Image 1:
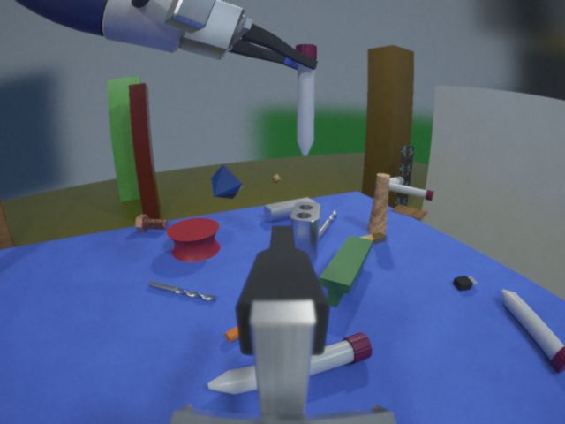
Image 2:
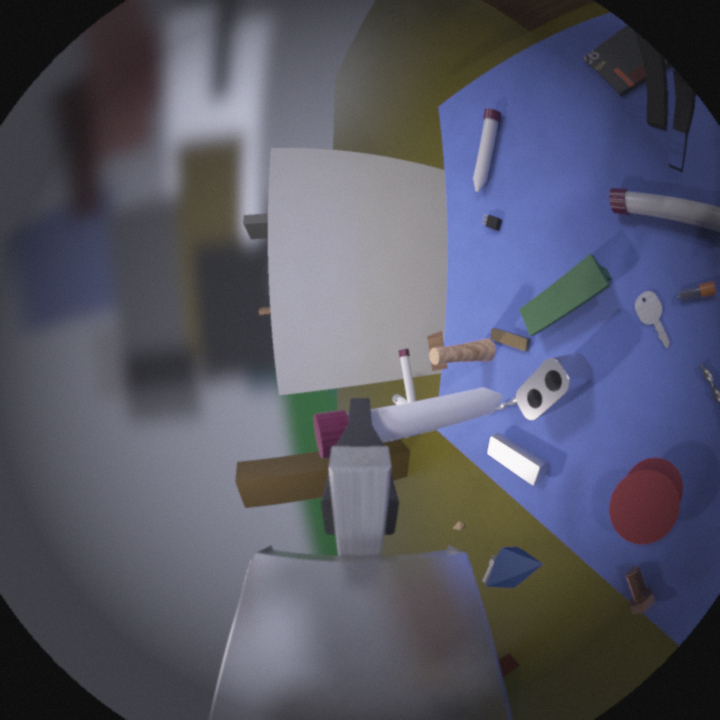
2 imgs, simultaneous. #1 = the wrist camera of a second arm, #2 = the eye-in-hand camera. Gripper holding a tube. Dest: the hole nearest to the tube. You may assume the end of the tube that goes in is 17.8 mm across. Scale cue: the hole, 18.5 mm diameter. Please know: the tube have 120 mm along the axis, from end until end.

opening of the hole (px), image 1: [303, 215]
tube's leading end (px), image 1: [305, 155]
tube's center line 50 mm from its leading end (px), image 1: [305, 109]
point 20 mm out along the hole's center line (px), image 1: [304, 199]
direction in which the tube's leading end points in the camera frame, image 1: [0.00, 0.93, 0.37]
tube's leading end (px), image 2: [500, 396]
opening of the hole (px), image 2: [553, 380]
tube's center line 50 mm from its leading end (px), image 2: [441, 412]
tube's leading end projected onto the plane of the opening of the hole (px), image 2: [553, 380]
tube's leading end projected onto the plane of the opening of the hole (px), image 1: [303, 215]
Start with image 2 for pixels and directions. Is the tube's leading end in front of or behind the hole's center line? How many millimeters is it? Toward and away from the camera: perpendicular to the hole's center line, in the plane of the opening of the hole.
in front, 0.2 mm
